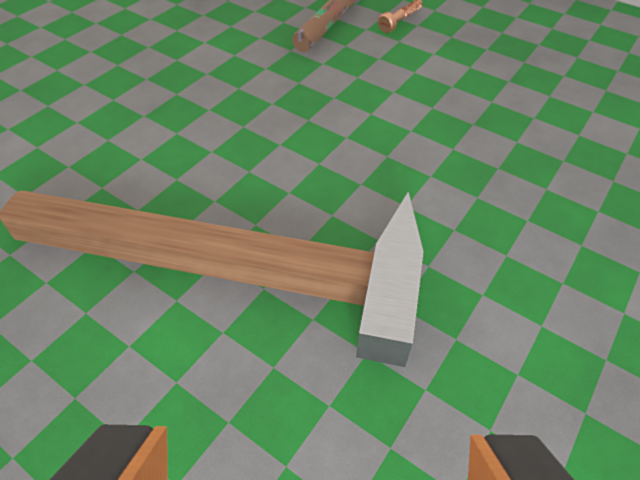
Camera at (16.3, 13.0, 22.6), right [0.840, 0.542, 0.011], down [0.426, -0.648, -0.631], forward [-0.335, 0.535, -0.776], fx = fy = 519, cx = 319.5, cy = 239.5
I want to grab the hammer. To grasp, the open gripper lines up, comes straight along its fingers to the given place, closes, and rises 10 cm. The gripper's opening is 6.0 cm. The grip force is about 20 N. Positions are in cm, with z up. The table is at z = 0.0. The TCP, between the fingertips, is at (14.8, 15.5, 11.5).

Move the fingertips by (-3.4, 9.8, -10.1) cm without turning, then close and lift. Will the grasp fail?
No.

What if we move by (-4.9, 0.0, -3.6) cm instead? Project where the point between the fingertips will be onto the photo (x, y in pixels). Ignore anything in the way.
(173, 411)

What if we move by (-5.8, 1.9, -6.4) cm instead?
(206, 385)

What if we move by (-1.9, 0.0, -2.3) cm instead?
(253, 459)

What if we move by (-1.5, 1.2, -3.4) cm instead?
(296, 439)
